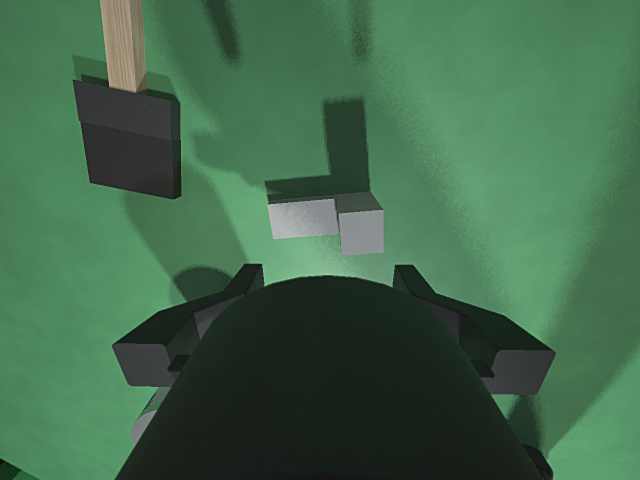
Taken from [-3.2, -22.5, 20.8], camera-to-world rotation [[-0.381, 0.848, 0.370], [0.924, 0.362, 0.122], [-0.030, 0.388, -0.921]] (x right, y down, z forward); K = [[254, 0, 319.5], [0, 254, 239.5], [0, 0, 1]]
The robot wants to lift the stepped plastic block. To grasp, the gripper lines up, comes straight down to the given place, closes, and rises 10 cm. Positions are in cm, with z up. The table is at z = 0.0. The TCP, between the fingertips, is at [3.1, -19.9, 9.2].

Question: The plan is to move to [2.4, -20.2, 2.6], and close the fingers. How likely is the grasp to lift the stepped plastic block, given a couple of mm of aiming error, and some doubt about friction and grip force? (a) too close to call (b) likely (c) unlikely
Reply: c

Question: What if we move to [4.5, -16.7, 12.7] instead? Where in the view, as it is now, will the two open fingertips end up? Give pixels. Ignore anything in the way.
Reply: [304, 366] and [462, 369]

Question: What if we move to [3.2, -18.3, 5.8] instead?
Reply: [297, 256] and [401, 256]
